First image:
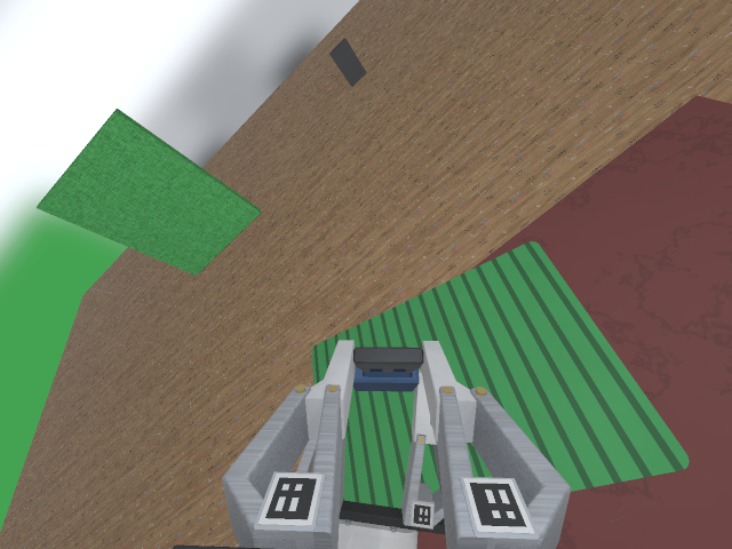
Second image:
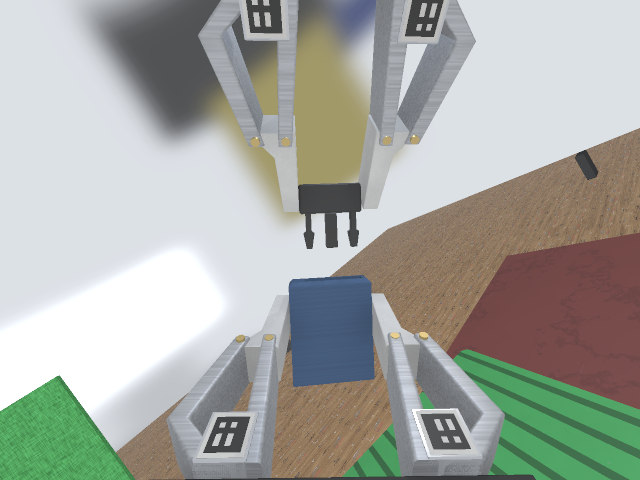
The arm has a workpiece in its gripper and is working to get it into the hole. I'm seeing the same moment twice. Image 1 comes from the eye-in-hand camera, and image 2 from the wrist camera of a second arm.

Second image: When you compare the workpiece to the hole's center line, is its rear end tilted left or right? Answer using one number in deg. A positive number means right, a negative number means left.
0
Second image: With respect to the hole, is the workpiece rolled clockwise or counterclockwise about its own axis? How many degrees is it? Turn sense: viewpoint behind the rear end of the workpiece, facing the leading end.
0°
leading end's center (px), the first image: [387, 367]
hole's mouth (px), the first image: [387, 372]
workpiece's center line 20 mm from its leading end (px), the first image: [387, 362]
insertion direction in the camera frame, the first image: [0.04, 0.46, 0.89]
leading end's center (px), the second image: [331, 247]
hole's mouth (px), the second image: [333, 278]
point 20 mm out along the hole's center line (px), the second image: [331, 249]
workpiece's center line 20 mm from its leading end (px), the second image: [330, 218]
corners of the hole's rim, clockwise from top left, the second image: [304, 279], [359, 275], [362, 277], [304, 281]
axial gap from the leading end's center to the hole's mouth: 21.4 mm
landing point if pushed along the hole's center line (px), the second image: [333, 278]
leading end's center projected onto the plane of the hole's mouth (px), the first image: [387, 372]
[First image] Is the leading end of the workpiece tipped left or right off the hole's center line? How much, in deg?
0°
